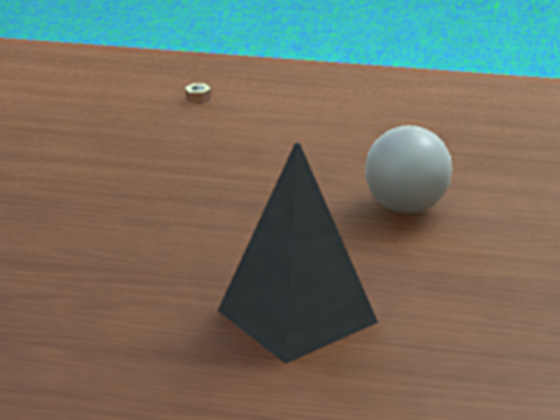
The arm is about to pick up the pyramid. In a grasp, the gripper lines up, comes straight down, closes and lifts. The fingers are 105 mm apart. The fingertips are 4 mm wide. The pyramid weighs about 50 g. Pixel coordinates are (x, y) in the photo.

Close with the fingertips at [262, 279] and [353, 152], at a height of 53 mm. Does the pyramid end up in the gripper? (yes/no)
no
